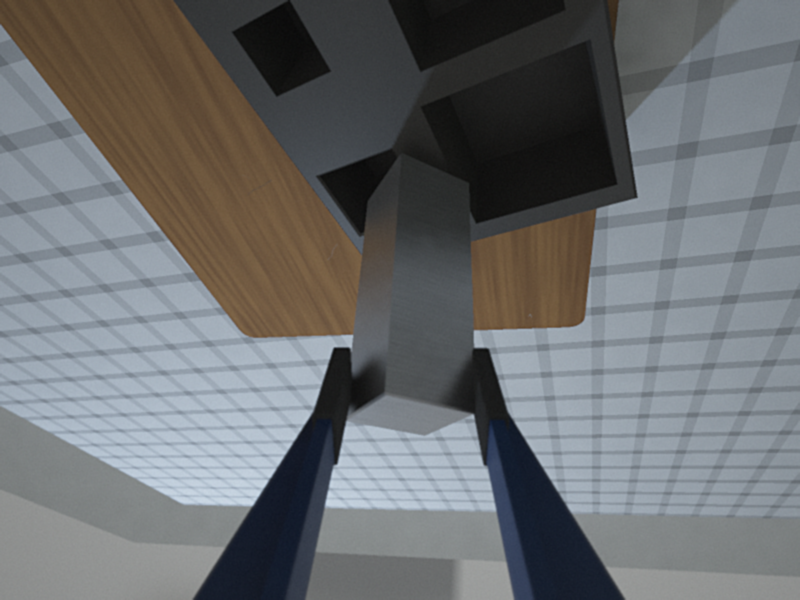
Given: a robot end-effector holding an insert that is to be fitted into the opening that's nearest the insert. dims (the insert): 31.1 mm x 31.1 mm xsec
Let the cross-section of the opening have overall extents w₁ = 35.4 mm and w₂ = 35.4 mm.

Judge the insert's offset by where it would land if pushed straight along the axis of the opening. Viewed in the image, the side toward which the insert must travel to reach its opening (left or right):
Left

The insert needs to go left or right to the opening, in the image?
Left

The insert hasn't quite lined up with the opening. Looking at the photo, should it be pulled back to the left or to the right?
It should be pulled back to the left.

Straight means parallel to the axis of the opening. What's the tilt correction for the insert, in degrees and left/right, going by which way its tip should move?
5.6° right

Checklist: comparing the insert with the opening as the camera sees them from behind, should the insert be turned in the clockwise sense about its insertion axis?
Yes

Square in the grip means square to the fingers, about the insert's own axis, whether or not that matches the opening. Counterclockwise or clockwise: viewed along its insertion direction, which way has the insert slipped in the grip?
It has slipped clockwise in the grip.

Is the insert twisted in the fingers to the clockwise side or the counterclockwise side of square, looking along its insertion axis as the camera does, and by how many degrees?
the clockwise side, 28.4 degrees

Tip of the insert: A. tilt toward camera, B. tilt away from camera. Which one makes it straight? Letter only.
B

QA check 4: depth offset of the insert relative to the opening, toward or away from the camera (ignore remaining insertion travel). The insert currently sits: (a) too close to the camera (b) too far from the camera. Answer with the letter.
a

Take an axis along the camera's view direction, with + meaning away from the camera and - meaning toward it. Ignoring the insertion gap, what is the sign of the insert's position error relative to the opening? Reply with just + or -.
-
